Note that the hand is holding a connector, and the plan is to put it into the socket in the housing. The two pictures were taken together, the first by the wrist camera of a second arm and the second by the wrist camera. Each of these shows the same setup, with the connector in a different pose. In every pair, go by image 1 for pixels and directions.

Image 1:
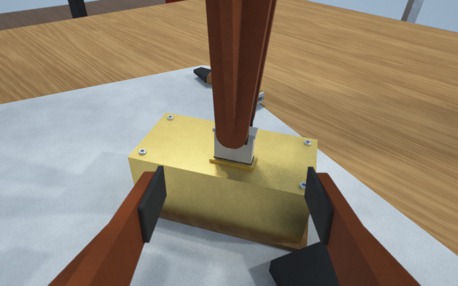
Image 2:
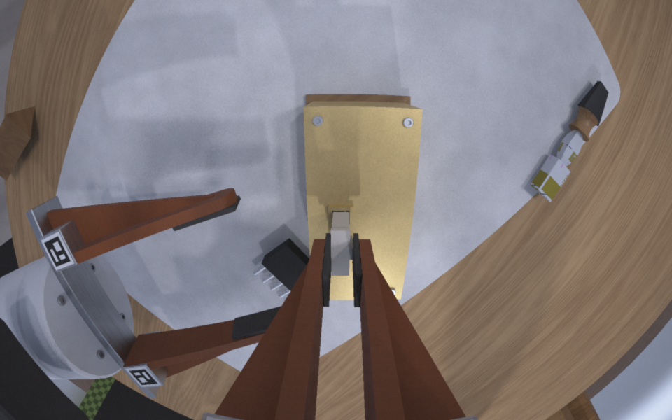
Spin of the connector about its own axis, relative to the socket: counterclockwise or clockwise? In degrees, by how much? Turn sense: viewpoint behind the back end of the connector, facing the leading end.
0 degrees

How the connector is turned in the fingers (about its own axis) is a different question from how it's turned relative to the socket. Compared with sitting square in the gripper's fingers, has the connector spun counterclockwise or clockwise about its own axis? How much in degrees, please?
0 degrees

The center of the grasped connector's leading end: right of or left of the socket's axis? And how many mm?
0.0 mm

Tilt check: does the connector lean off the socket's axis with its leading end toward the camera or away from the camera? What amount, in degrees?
0 degrees

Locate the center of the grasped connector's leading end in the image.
[233, 156]

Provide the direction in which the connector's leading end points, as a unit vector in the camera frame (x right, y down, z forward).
[-0.04, 0.79, 0.61]

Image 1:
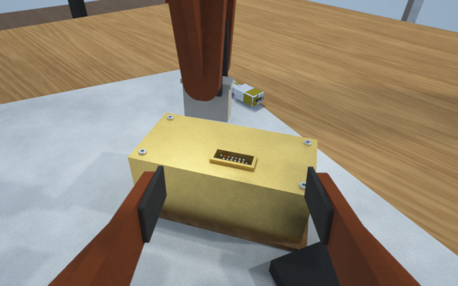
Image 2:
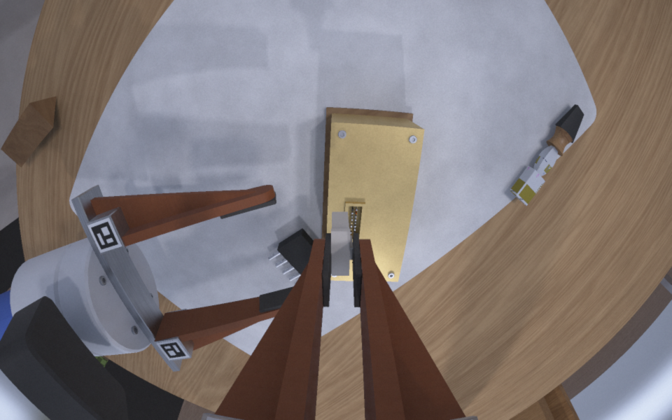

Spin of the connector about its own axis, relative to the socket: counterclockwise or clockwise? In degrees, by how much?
3 degrees counterclockwise

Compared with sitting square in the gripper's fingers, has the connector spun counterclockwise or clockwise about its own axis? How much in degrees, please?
0 degrees

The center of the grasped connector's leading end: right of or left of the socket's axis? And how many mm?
12.7 mm left

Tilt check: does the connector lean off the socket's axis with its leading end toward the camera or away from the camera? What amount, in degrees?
0 degrees

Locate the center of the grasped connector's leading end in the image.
[207, 115]

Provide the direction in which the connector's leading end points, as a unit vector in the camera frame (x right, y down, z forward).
[-0.04, 0.79, 0.61]

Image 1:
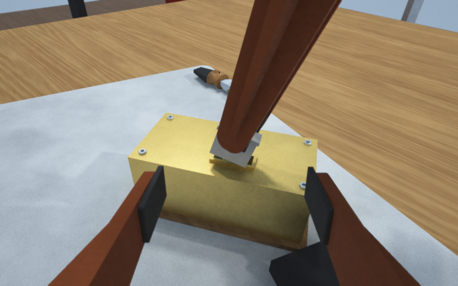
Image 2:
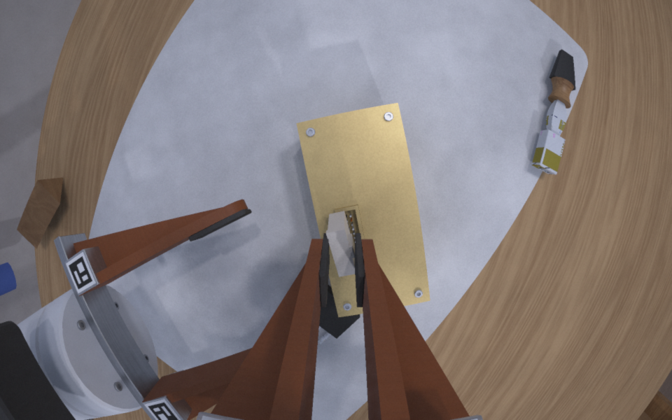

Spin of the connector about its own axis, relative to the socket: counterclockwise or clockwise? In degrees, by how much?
1 degree counterclockwise

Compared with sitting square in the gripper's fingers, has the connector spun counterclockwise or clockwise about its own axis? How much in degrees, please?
13 degrees counterclockwise

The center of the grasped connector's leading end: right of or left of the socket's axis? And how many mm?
2.6 mm left

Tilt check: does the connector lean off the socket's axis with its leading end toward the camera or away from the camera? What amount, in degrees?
4 degrees away

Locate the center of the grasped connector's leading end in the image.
[228, 156]

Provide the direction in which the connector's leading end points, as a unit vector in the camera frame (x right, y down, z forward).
[-0.30, 0.70, 0.65]

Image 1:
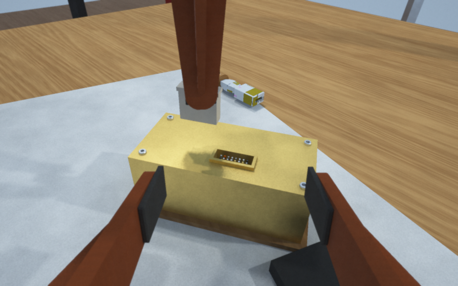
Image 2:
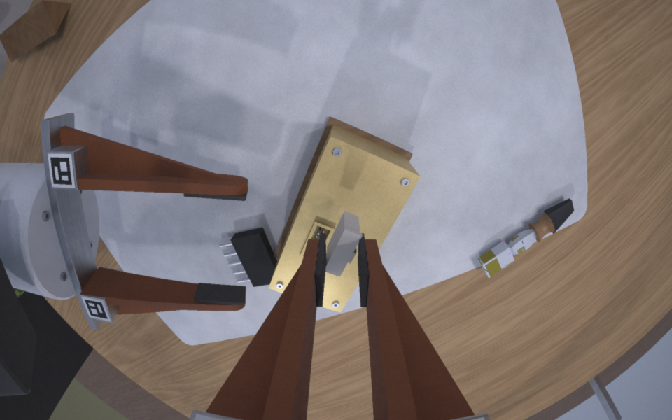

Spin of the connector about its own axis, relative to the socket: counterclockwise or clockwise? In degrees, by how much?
0 degrees

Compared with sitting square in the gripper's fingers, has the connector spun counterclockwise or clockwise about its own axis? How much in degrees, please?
23 degrees clockwise

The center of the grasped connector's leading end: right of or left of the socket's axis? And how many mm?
17.2 mm left

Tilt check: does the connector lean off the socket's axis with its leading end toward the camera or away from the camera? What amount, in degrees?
0 degrees

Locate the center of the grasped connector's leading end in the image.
[200, 118]

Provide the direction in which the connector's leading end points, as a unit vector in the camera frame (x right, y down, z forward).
[-0.03, 0.79, 0.61]

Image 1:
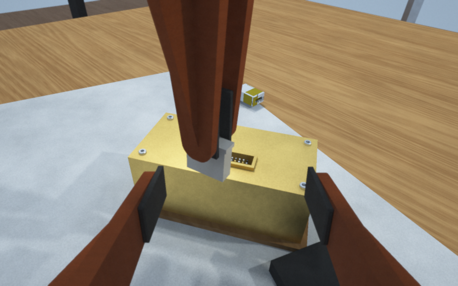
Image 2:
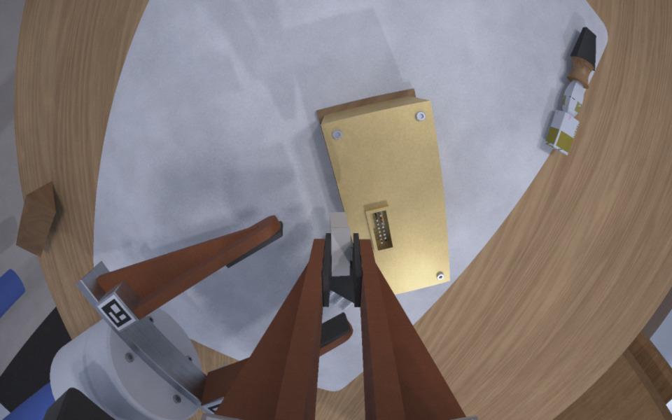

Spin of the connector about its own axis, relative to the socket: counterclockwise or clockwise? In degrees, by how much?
14 degrees clockwise

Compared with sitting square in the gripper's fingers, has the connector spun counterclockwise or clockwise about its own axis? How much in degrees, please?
0 degrees

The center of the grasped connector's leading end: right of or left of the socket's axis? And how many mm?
12.1 mm left

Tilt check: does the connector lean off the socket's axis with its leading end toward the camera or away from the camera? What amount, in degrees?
4 degrees toward

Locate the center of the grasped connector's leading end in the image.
[208, 171]

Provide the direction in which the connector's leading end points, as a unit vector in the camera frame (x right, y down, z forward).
[-0.06, 0.83, 0.55]

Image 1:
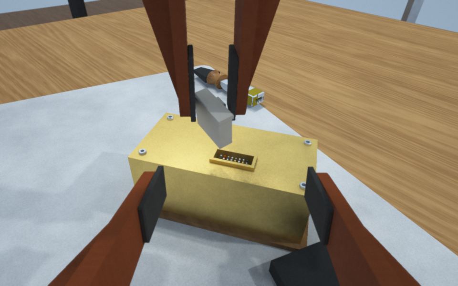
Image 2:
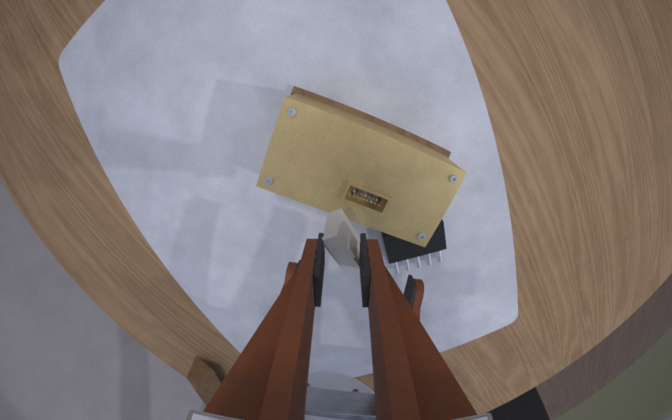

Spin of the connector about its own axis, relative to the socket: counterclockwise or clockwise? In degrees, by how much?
40 degrees clockwise

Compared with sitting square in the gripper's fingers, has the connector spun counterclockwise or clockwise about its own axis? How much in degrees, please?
28 degrees counterclockwise

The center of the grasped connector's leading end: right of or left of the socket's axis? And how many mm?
9.7 mm left

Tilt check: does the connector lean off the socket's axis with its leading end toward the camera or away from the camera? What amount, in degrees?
12 degrees away

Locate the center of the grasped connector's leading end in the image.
[214, 133]

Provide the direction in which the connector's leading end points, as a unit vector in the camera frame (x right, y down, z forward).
[0.01, 0.65, 0.76]
